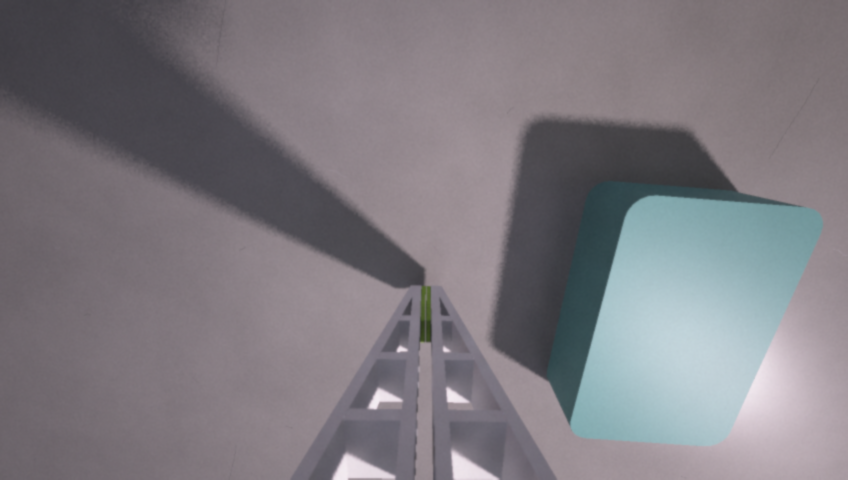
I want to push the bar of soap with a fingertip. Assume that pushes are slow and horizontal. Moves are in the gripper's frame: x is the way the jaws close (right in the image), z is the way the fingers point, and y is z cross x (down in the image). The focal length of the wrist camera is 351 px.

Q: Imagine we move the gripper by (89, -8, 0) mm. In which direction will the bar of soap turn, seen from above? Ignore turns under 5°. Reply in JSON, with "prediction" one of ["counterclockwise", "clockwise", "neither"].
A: {"prediction": "clockwise"}

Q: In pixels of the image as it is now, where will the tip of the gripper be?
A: (679, 276)

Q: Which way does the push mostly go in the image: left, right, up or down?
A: right
